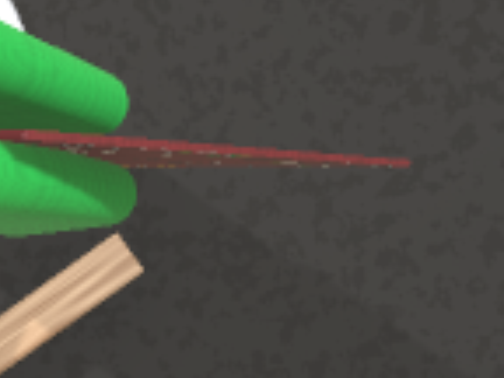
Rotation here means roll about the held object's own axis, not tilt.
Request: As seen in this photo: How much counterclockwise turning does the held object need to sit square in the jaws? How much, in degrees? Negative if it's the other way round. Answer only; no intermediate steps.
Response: 8

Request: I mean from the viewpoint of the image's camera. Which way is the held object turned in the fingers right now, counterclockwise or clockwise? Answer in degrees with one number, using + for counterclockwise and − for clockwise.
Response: -8
